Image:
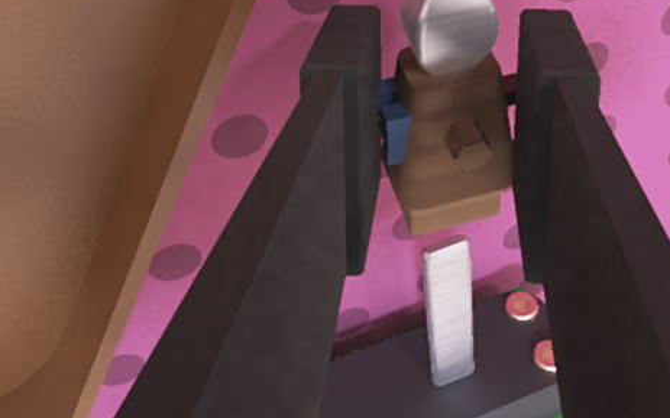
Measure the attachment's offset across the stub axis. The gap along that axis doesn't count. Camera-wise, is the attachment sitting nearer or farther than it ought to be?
nearer
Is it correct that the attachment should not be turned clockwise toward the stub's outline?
Yes
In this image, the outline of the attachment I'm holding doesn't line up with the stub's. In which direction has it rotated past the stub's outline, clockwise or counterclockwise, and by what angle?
Clockwise, 4.8°.
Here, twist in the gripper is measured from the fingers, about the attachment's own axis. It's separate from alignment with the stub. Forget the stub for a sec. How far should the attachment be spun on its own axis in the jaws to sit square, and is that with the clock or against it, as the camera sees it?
20.1 degrees with the clock
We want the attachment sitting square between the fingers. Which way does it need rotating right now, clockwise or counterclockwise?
It needs rotating clockwise, by 20.1°.
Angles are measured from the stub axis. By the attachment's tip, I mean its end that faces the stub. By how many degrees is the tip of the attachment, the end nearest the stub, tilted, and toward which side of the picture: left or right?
2.2° to the left
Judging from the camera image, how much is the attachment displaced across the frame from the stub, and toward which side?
0.7 mm toward the right
